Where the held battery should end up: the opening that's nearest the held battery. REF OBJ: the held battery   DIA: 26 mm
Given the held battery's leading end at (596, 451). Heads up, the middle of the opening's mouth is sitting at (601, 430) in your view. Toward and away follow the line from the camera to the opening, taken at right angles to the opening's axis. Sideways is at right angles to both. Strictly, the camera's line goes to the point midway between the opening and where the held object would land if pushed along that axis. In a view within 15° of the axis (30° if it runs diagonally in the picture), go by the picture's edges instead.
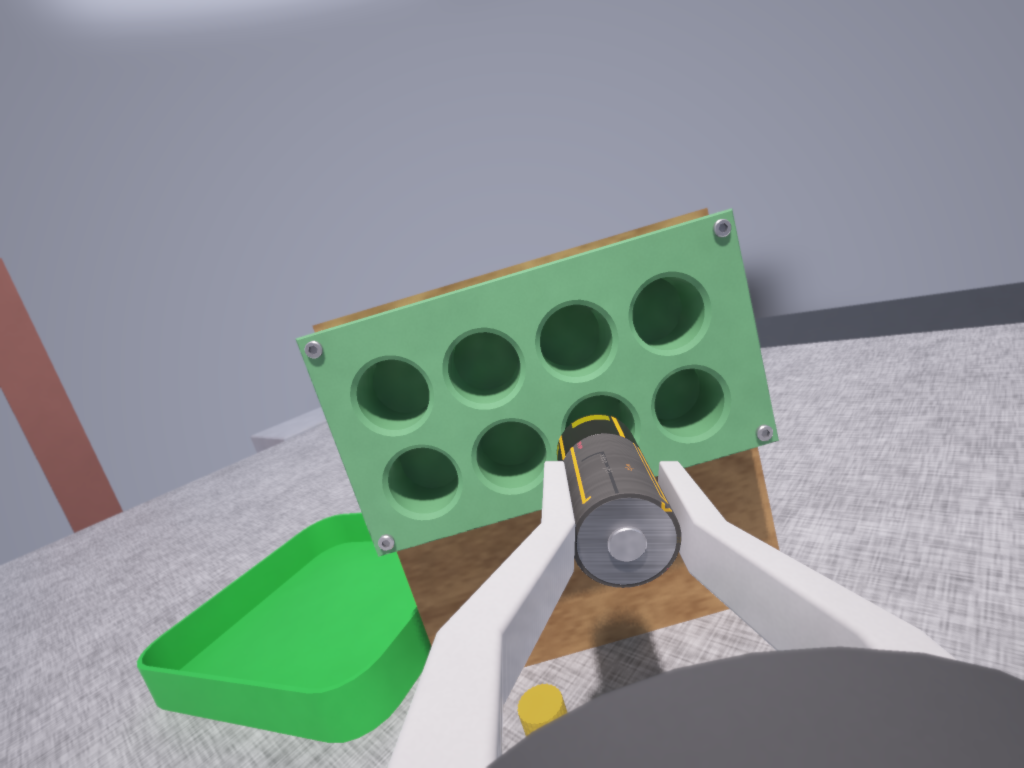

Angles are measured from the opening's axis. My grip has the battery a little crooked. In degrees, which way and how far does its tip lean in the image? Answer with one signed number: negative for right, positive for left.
-5°
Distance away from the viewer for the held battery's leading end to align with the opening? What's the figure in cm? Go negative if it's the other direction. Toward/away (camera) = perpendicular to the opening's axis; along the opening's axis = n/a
0.35
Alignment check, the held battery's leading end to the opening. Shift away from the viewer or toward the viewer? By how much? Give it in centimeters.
0.35 cm away
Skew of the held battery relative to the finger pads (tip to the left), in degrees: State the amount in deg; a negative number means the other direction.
0
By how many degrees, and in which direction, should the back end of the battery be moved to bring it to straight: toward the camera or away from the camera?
4°, toward the camera
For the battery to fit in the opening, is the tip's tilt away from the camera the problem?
No
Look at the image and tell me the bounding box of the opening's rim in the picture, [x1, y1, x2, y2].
[566, 396, 636, 464]
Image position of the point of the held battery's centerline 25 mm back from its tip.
(608, 489)
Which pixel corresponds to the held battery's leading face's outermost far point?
(614, 481)
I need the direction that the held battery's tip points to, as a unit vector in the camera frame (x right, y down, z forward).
[0.00, -0.28, 0.96]
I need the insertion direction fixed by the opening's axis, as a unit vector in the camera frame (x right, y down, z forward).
[-0.04, -0.19, 0.98]
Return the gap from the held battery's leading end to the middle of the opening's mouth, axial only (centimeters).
2.32
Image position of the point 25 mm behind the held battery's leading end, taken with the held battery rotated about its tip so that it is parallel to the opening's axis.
(612, 481)
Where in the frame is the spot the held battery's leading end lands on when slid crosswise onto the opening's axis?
(614, 451)
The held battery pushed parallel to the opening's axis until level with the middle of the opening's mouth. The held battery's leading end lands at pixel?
(584, 430)
